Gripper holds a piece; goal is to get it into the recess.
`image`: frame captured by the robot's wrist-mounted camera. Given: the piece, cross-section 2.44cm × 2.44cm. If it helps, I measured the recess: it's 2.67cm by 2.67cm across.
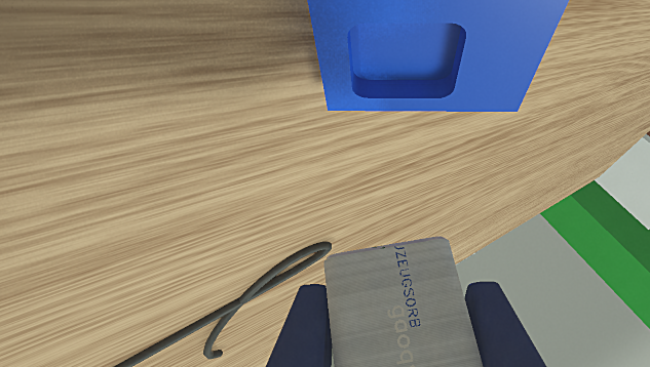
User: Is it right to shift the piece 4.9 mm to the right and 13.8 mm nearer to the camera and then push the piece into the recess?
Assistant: No. Tilt the piece's back end 11° to the left and 3° nearer to the camera, pivoting on its leading end. Then make that move, and slide it straight in.
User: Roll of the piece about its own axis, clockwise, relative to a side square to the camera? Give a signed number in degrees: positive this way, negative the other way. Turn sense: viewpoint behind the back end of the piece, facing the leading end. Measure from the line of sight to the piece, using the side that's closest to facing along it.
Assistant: 4
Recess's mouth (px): x=404, y=64
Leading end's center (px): x=385, y=259
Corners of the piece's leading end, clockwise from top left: x=326, y=254, x=445, y=234, x=431, y=263, x=336, y=279
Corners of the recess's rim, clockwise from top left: x=345, y=23, x=469, y=22, x=452, y=98, x=352, y=98
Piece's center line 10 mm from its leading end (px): x=394, y=310
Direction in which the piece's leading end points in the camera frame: [-0.16, -0.83, 0.54]
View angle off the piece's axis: 77°
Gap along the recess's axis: 42.6 mm
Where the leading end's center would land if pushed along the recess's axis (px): x=385, y=99
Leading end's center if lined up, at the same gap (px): x=410, y=238
